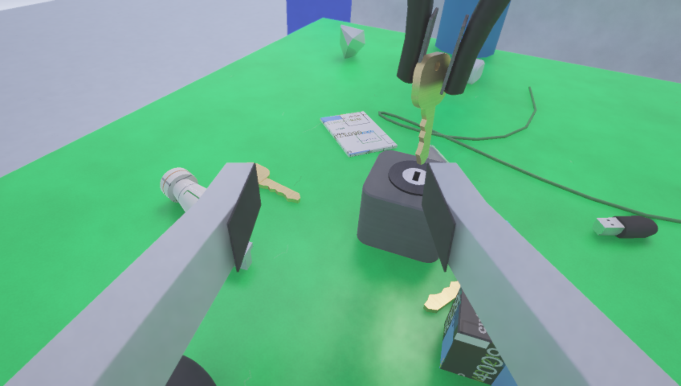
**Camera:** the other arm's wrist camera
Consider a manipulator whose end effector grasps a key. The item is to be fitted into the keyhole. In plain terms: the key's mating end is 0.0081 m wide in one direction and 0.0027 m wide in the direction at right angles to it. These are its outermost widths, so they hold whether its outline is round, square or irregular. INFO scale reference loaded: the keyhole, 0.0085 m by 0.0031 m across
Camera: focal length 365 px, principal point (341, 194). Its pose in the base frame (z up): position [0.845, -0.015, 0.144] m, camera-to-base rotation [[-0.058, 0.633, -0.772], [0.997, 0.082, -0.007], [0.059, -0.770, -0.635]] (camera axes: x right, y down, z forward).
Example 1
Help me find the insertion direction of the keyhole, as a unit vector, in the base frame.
[0.00, 0.00, -1.00]
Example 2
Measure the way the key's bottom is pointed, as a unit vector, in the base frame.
[0.13, 0.06, -0.99]
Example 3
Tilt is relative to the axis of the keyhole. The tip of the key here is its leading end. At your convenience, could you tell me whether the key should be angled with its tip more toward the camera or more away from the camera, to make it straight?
Away
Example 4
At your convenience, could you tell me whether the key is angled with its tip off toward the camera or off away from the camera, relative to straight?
Toward
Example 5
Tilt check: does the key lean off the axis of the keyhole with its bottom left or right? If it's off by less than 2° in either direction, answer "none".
Right
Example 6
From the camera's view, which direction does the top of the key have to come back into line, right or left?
Right
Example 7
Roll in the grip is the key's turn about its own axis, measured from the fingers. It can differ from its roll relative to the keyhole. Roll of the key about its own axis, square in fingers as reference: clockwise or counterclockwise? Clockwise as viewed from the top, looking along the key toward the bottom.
Clockwise
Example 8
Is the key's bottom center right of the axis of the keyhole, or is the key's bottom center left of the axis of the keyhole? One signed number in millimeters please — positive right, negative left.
+0.4
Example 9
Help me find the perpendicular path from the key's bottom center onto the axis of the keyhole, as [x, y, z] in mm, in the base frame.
[-1.6, 0.0, 0.0]
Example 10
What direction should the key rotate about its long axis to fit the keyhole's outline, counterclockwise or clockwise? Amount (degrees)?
27° counterclockwise
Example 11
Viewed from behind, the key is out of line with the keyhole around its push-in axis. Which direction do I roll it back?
Counterclockwise
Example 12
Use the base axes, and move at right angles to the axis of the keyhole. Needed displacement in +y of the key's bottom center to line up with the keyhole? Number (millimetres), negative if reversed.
0.0
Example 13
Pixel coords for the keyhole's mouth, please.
(416, 176)
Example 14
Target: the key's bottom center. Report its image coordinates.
(420, 163)
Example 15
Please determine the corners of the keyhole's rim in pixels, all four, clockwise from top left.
(414, 171), (420, 172), (417, 181), (411, 180)
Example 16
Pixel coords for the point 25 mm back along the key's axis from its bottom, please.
(427, 113)
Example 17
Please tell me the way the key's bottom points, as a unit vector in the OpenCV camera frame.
[-0.01, 0.85, 0.53]
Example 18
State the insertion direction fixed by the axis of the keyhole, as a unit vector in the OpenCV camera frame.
[-0.06, 0.77, 0.64]
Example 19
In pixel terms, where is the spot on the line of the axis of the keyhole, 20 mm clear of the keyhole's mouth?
(424, 142)
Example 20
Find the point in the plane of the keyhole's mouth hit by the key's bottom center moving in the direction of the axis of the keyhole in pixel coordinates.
(416, 178)
